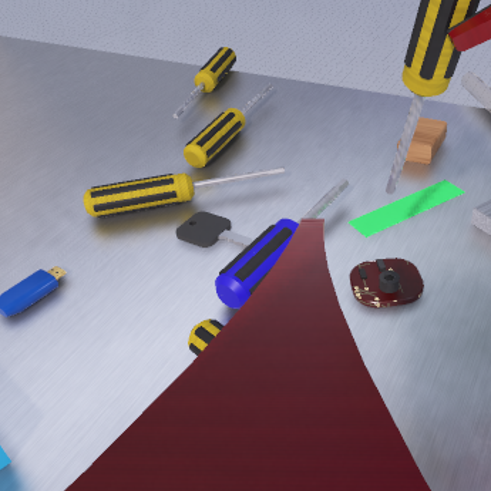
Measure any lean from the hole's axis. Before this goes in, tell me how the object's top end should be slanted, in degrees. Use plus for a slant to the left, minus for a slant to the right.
+10°

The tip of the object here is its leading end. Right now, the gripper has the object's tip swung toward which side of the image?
Left

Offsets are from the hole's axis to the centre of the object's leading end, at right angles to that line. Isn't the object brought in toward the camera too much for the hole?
No

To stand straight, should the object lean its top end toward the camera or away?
away

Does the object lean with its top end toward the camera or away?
toward

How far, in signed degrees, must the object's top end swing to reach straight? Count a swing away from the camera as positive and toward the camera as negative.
+16°

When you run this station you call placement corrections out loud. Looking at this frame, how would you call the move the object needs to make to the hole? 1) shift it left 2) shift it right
2

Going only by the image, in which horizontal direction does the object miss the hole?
Leftward
